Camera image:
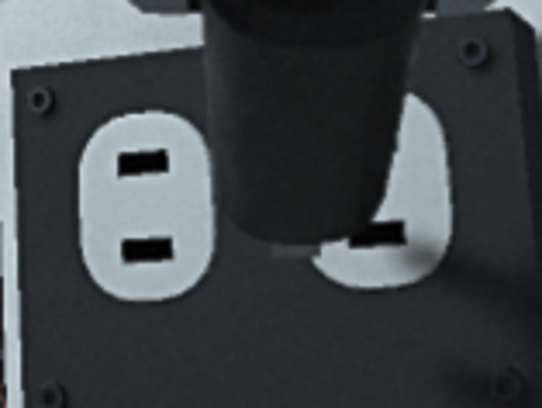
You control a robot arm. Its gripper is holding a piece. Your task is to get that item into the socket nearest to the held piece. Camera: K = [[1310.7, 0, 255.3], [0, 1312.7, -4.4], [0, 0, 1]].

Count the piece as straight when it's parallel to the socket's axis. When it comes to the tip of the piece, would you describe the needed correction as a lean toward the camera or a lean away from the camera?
Toward

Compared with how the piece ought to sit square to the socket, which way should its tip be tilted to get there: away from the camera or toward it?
Toward it

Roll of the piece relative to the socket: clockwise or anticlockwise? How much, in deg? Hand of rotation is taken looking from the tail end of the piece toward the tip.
0 degrees
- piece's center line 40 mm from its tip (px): [304, 52]
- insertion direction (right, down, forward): [0.35, 0.15, 0.93]

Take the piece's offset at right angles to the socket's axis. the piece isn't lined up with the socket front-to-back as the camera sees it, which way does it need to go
forward, toward the camera
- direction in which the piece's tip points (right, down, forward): [0.00, 0.53, 0.85]
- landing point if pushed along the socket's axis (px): [330, 206]

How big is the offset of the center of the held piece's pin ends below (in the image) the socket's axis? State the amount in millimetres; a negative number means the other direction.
2.6

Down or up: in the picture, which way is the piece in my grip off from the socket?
down
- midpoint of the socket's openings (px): [372, 187]
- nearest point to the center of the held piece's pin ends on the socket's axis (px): [340, 186]
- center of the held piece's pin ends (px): [294, 206]
